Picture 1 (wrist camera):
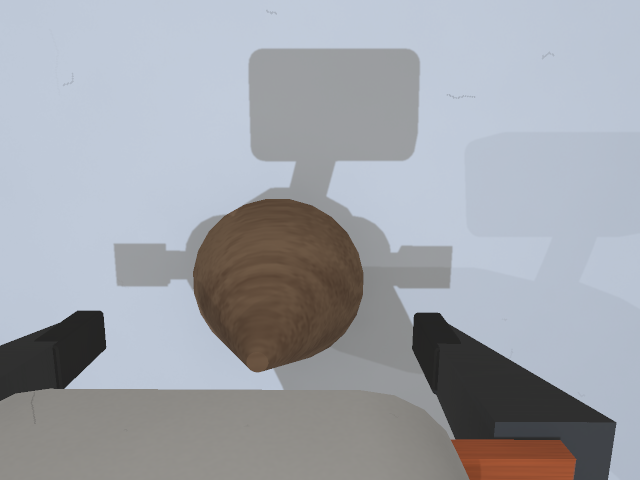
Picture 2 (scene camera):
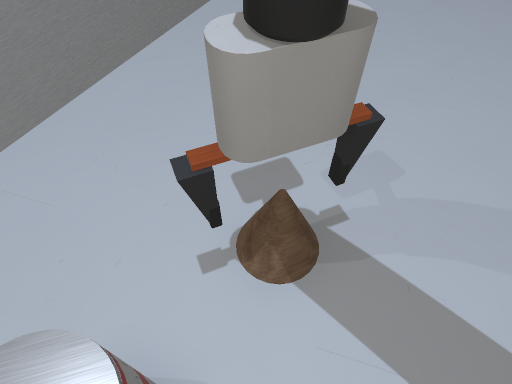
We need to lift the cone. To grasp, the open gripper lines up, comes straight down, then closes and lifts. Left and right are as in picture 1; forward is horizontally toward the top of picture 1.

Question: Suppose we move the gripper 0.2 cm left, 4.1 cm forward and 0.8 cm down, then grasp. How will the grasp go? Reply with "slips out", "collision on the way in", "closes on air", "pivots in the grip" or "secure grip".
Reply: closes on air

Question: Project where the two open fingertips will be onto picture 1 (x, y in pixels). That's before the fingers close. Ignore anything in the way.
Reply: (98, 190) and (405, 193)

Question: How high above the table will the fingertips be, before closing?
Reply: 5.5 cm
